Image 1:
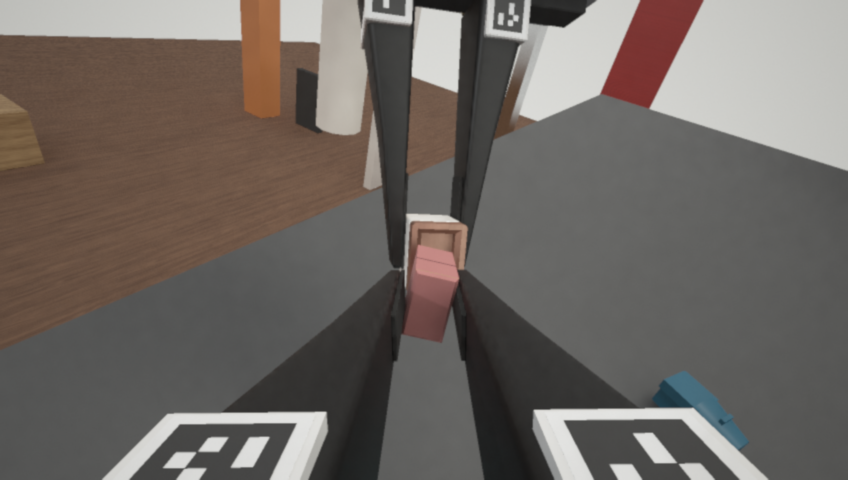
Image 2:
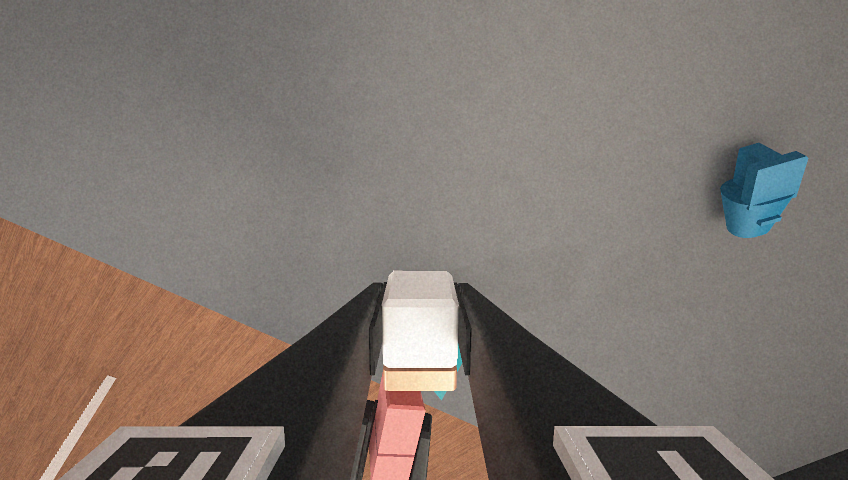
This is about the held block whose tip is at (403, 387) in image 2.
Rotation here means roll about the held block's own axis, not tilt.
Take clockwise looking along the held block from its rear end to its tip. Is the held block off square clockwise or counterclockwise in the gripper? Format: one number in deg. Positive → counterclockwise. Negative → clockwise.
-14
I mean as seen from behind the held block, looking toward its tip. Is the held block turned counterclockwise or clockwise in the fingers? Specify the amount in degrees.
14° clockwise
